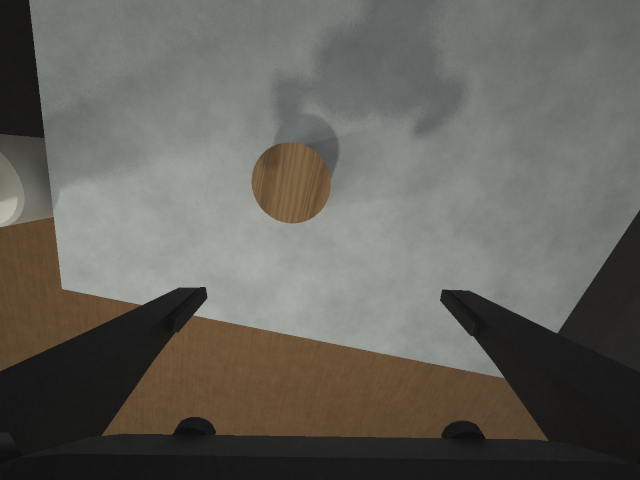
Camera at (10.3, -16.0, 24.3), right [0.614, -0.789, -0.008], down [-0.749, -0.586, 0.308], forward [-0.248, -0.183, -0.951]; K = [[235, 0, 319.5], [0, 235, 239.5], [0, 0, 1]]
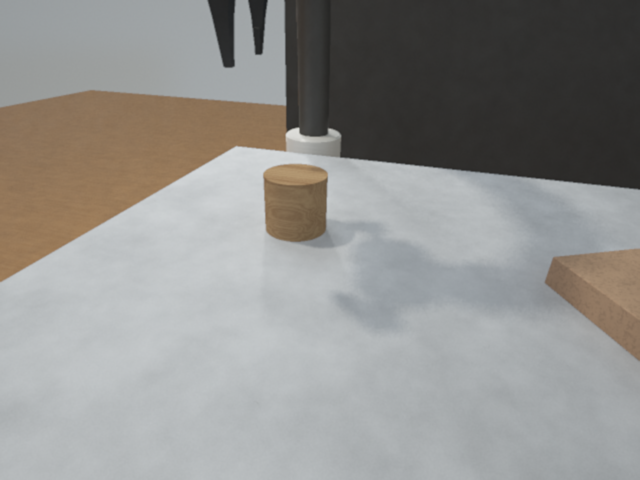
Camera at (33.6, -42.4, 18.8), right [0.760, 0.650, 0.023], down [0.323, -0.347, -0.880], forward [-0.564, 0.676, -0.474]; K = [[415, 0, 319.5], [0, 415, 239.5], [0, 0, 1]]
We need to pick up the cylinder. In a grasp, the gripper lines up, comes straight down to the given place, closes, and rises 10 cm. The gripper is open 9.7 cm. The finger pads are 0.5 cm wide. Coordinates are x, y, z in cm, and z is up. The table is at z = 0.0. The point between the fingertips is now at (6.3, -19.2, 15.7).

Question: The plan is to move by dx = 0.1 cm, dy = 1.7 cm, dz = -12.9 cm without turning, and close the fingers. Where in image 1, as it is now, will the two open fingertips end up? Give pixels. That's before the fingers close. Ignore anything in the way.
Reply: (257, 209) and (361, 209)

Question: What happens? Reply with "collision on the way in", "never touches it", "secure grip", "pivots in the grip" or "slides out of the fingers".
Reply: slides out of the fingers
